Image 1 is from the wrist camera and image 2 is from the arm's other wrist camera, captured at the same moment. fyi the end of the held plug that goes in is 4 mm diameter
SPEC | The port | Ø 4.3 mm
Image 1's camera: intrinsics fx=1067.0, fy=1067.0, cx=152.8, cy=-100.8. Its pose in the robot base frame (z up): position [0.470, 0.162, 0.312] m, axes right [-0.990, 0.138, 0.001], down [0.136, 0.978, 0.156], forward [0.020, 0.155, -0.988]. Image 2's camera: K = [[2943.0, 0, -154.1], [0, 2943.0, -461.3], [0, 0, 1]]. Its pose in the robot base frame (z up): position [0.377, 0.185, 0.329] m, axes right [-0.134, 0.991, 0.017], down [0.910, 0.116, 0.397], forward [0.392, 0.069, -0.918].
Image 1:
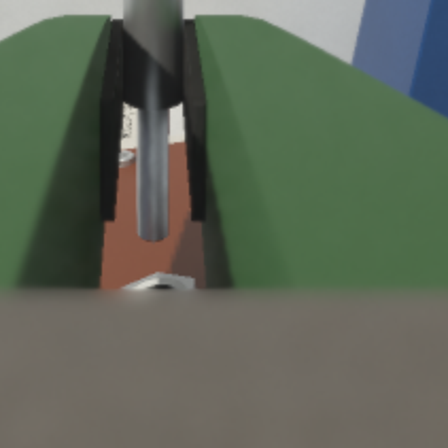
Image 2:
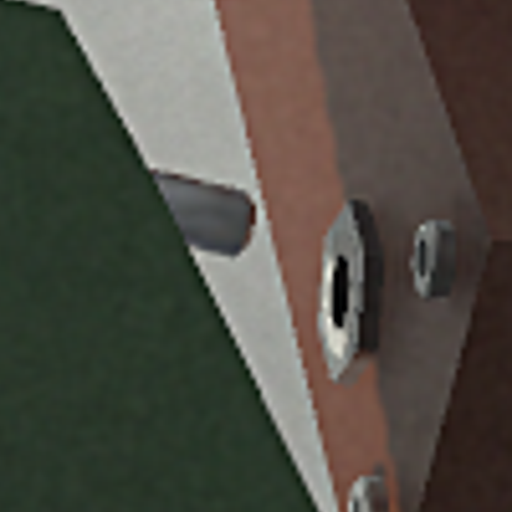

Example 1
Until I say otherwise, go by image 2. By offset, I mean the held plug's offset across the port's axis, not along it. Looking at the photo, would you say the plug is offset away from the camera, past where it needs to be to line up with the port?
Yes

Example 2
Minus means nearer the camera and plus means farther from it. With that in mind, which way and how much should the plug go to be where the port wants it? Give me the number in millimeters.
-4.2 mm

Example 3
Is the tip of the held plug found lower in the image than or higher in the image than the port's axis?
Higher

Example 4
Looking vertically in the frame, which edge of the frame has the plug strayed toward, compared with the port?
The top edge

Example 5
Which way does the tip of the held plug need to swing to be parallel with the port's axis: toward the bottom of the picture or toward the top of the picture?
Up

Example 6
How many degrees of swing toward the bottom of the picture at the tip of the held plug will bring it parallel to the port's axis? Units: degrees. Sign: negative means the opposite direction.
-7
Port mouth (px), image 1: (157, 293)
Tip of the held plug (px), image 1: (153, 237)
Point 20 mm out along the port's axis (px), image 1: (134, 139)
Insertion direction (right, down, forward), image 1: [0.14, 0.98, 0.15]
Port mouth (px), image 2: (340, 291)
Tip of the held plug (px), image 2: (247, 226)
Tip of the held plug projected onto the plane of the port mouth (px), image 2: (325, 234)
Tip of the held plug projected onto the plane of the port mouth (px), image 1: (158, 271)

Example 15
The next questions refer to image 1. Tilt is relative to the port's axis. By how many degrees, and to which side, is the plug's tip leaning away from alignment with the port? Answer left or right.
8 degrees, left

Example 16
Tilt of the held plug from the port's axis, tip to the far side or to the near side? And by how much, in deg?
0°
